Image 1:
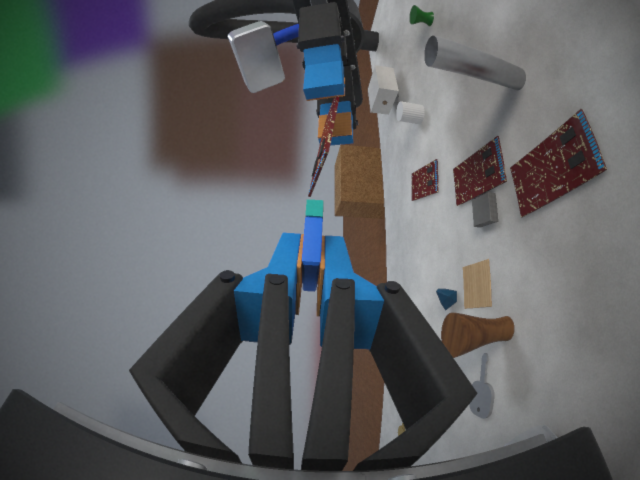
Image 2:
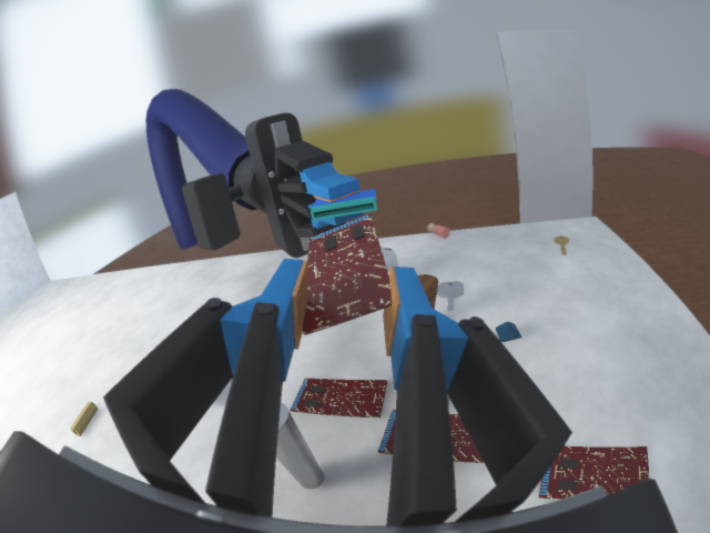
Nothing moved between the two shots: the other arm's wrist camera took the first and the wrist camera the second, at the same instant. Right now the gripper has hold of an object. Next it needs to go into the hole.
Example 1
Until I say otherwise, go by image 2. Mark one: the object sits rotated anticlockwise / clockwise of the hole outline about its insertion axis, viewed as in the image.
anticlockwise

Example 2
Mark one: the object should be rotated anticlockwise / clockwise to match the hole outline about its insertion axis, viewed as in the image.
clockwise

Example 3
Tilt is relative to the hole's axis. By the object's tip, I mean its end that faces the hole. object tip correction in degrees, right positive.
8

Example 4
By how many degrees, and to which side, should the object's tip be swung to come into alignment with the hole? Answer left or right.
8 degrees, right

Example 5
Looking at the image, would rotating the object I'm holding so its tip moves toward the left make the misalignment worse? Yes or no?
Yes

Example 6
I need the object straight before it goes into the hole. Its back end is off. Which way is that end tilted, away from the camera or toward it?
Away from the camera.

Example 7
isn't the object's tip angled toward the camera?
yes

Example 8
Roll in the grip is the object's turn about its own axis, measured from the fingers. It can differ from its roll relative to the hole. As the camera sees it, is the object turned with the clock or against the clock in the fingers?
against

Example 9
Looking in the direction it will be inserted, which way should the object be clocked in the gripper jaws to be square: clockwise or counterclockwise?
Clockwise
